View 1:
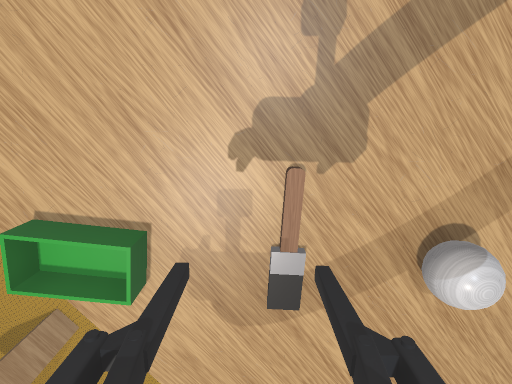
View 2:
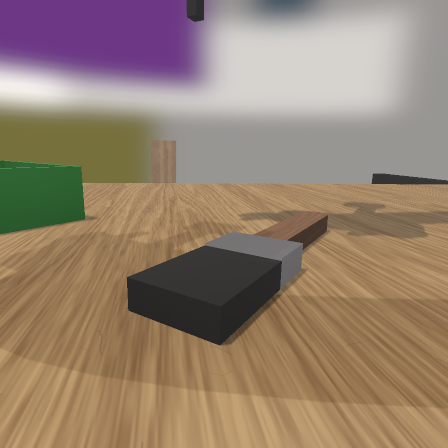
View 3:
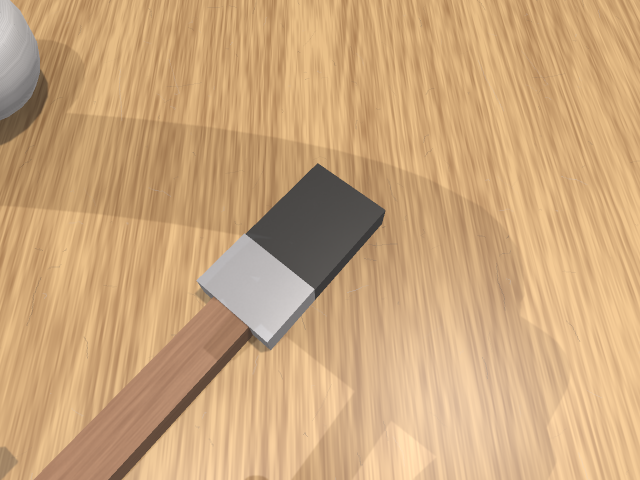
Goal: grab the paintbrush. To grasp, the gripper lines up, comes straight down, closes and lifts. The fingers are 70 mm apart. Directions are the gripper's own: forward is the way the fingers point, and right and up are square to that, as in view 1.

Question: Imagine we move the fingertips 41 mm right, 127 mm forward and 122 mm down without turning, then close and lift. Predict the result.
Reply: It's held firmly, and lifts cleanly.

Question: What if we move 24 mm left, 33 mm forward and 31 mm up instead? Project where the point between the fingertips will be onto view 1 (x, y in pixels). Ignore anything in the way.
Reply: (217, 200)

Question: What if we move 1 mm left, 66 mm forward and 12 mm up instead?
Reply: (252, 213)

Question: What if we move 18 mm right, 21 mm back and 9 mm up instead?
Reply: (290, 279)

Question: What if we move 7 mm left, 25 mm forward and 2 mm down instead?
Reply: (241, 253)

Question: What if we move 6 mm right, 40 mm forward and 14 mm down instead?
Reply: (260, 259)

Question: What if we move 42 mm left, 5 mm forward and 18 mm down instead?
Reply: (181, 292)

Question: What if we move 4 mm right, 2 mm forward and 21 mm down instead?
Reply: (257, 301)

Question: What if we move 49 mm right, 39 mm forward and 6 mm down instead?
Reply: (321, 251)
